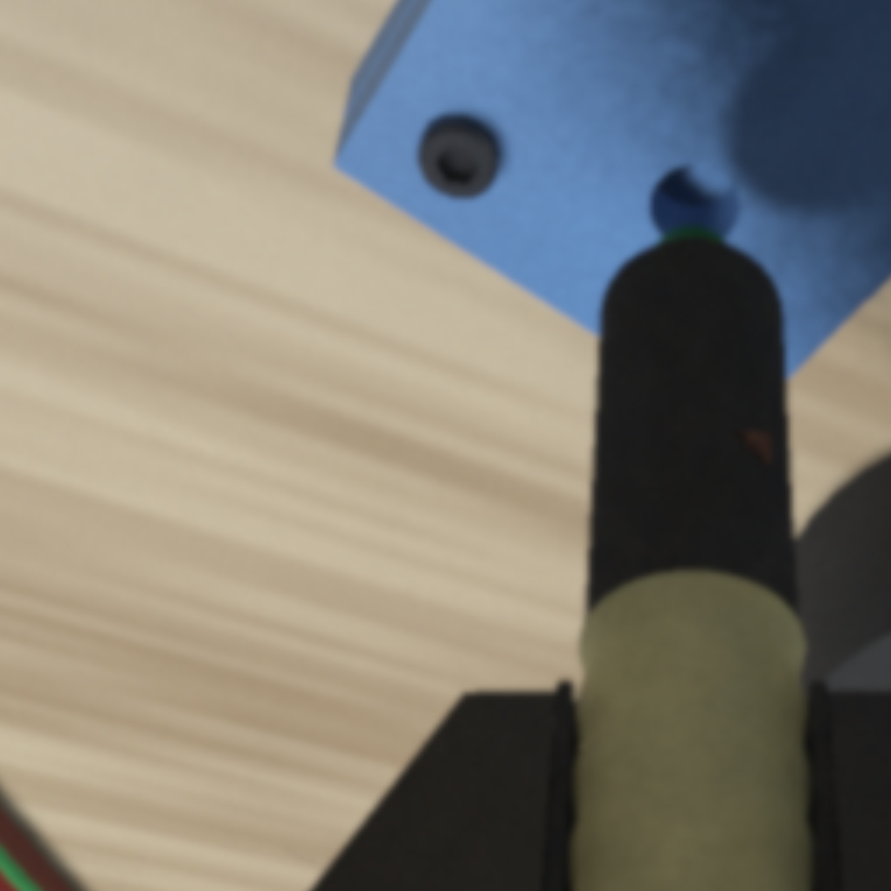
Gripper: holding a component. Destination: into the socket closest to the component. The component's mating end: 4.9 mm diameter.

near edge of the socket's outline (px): (694, 164)
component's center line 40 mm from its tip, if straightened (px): (691, 864)
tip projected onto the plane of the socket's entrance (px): (691, 160)
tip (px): (691, 263)

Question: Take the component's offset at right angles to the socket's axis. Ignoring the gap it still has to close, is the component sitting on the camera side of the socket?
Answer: Yes
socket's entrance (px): (694, 207)
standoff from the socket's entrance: 9.7 mm
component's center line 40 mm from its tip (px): (691, 864)
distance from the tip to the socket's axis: 3.0 mm
